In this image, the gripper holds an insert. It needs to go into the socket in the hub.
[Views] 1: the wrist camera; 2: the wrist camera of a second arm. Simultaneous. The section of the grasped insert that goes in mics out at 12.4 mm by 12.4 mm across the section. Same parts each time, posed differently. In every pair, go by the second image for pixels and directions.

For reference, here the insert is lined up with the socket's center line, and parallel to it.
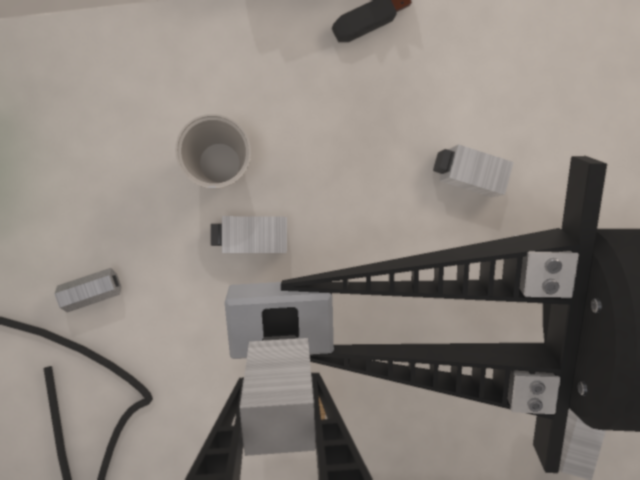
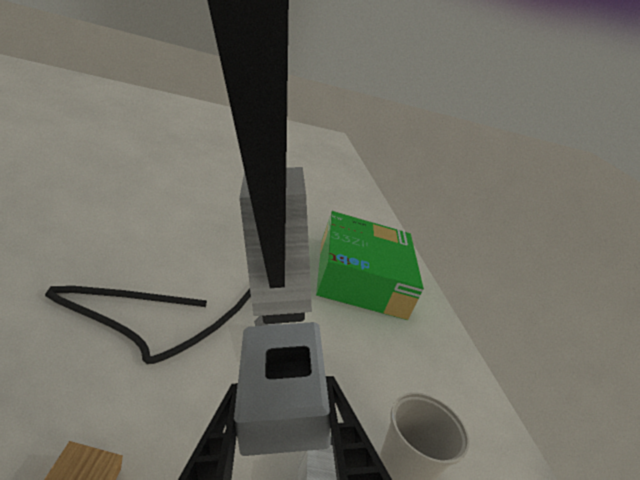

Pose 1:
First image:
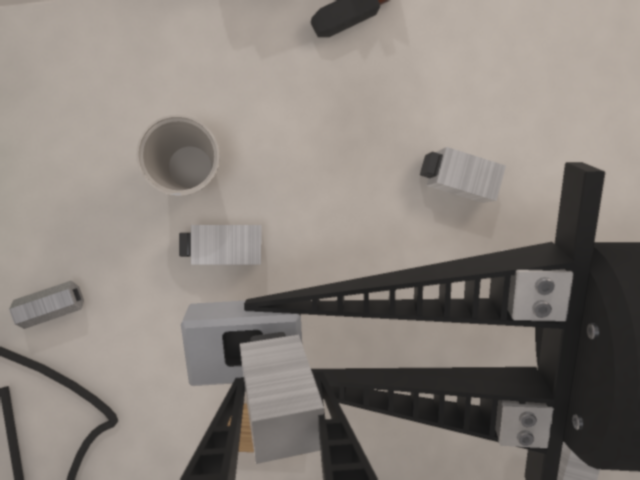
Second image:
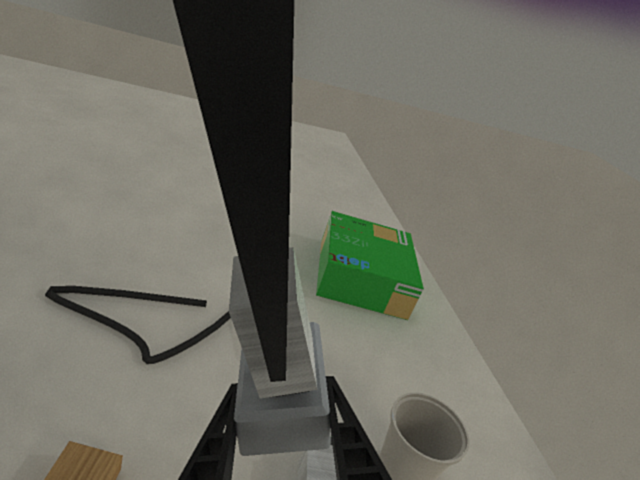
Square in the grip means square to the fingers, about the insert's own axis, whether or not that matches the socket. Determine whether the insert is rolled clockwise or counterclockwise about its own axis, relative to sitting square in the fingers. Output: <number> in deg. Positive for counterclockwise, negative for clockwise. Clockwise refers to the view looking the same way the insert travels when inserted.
-1
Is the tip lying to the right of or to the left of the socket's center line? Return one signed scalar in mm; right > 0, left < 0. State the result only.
0.5
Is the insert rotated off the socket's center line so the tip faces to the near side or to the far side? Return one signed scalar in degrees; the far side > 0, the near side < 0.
10
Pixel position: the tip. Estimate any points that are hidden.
(290, 377)
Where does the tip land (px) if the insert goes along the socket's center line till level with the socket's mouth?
(291, 382)
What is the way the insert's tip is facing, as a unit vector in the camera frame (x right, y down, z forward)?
[0.13, 0.78, 0.61]

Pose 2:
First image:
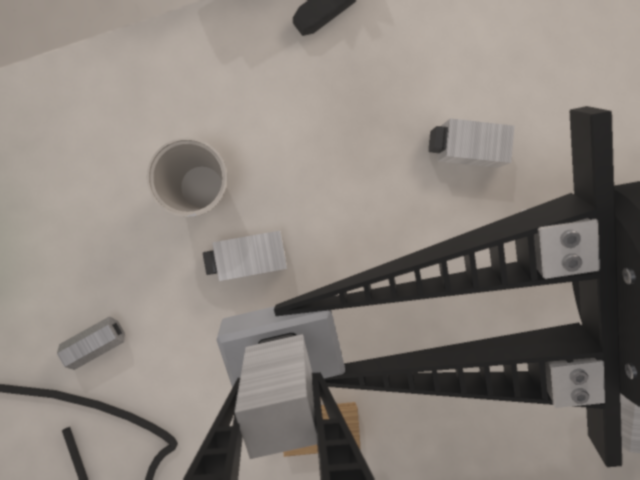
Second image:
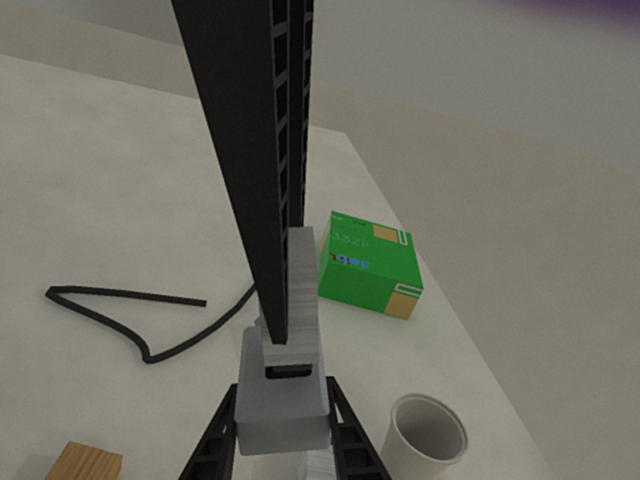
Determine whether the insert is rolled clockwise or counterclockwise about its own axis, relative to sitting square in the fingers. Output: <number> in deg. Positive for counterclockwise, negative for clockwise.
10
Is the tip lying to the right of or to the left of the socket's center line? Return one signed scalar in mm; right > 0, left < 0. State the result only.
1.6
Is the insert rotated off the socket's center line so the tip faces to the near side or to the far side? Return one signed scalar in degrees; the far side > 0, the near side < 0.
0
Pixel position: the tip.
(292, 358)
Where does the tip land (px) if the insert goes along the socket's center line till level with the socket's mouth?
(292, 361)
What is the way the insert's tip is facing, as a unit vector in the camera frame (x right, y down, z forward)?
[0.02, 0.88, 0.47]

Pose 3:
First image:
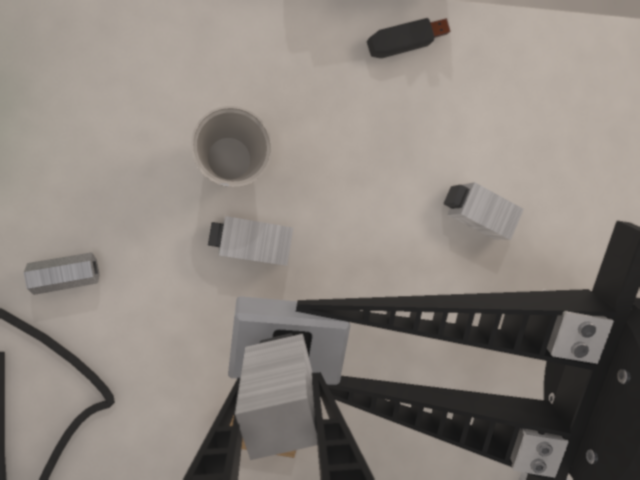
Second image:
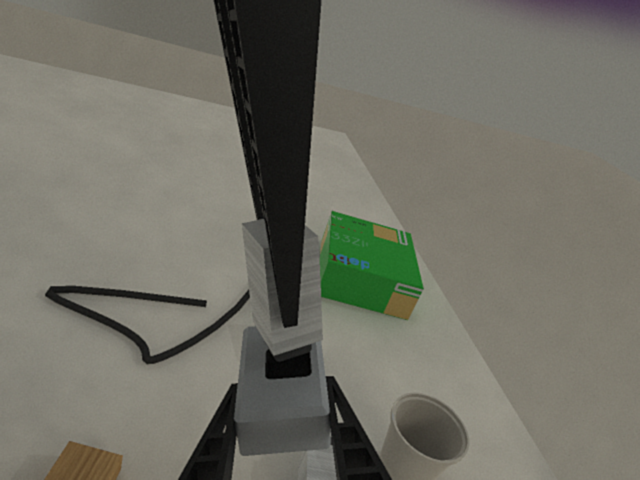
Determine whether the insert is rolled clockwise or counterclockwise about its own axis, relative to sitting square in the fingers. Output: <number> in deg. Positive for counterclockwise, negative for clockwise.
10
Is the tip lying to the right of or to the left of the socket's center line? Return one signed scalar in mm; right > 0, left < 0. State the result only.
0.4
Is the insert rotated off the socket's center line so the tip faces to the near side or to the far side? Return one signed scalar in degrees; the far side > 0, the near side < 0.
-3
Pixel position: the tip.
(288, 346)
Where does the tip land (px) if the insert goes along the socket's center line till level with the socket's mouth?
(288, 353)
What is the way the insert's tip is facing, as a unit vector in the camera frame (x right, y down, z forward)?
[0.04, 0.91, 0.42]

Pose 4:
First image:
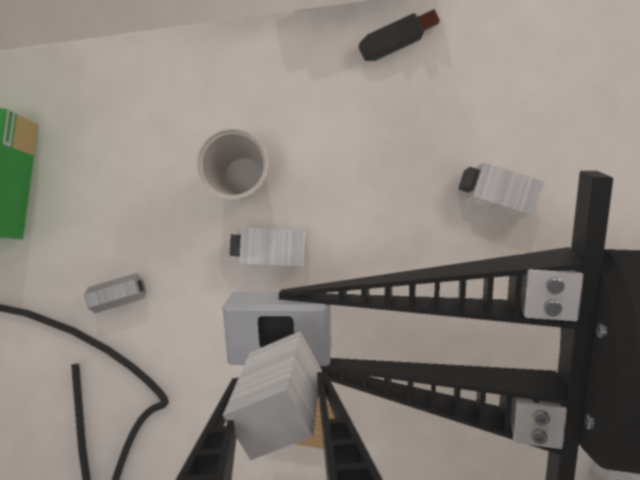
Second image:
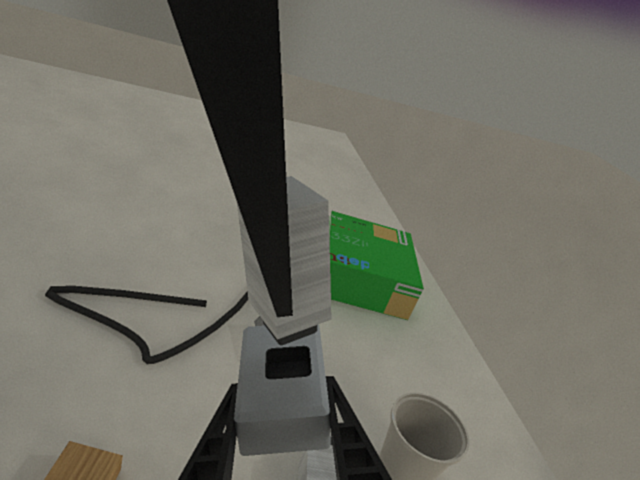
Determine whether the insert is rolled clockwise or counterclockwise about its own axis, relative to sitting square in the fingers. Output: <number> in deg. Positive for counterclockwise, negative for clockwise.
24
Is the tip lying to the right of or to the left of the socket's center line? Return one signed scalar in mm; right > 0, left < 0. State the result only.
1.4
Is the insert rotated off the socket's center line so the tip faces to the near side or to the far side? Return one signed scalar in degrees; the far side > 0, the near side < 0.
0
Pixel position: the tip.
(290, 327)
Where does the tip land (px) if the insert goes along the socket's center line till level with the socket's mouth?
(293, 377)
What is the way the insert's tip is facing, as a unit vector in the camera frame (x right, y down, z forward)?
[0.03, 0.88, 0.47]
